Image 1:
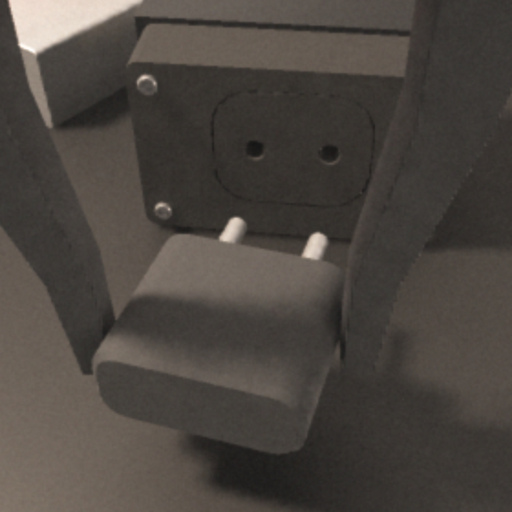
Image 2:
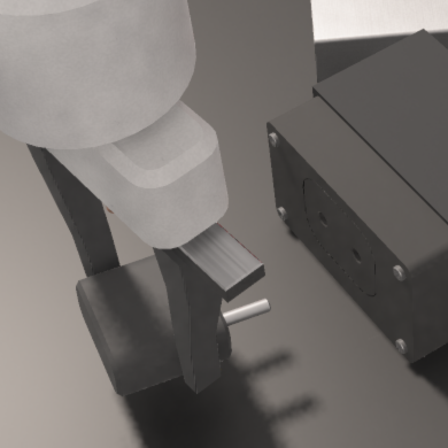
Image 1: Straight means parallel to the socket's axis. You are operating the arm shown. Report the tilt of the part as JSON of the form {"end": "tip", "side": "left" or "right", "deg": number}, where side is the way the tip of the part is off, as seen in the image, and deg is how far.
{"end": "tip", "side": "right", "deg": 10}
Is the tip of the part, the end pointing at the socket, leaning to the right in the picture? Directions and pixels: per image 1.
Yes
